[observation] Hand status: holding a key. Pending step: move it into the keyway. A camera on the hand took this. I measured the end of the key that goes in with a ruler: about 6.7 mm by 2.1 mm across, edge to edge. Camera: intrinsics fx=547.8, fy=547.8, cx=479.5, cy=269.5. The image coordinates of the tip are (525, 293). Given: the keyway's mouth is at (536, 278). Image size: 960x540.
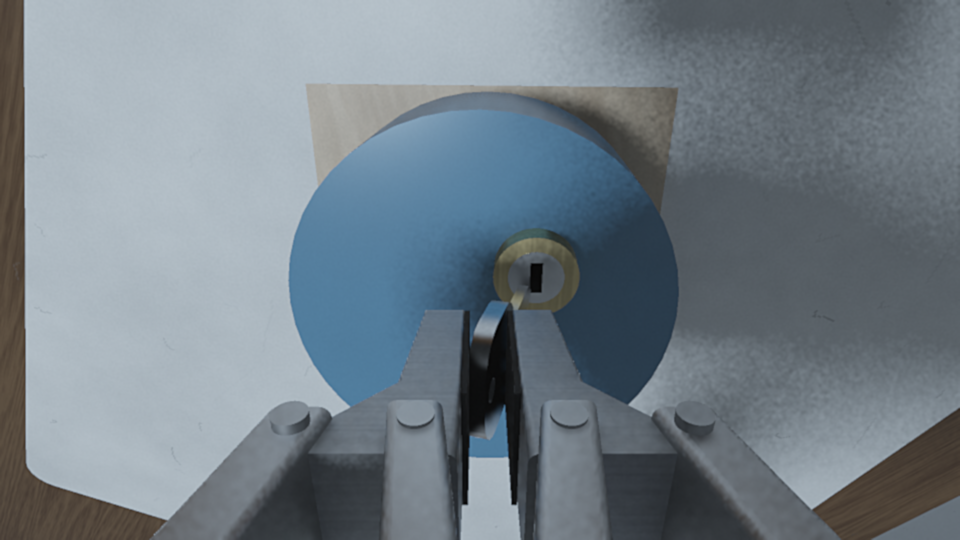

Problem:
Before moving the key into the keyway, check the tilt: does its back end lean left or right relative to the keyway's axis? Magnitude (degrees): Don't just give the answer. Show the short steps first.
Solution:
Tip at (525, 293)
30 mm back along its center line: (493, 365)
If it were straight, that would be at (527, 371)
The difference has a component of 34.0 px left
At about 5.69 px/mm, that's 34.0 / 5.69 = 6.0 mm
Its back end leans asin(6.0 / 30) = 12° that way, so its tip points right
Final answer: left, 12°
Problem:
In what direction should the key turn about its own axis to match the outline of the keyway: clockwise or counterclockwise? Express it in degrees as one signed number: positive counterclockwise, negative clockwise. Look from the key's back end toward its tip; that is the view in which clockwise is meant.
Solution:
0
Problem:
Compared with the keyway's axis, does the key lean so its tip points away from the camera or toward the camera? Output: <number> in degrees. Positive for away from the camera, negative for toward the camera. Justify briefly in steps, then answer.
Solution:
Tip at (525, 293)
30 mm back along its center line: (493, 365)
If it were straight, that would be at (527, 371)
The difference has a component of 4.5 px toward the camera
At about 4.77 px/mm, that's 4.5 / 4.77 = 0.9 mm
Its back end leans asin(0.9 / 30) = 2° that way, so its tip points away from the camera
Final answer: +2
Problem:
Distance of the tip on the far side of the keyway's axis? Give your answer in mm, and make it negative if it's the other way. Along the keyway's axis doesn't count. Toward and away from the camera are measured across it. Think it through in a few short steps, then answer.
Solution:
Tip at (525, 293), keyway at (536, 278)
Gap along the axis ≈ 2.3 mm
Pushed straight in, it lands at (525, 289)
Its miss has a component of 10.6 px away from the camera
Scale that way ≈ 3.96 px/mm
Offset = 10.6 / 3.96 = 2.7 mm
Final answer: +2.7
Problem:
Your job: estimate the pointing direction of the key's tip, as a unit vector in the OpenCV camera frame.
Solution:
[0.27, -0.39, 0.88]
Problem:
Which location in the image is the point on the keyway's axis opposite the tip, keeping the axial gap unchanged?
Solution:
(536, 282)
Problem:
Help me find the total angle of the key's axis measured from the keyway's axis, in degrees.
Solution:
12°
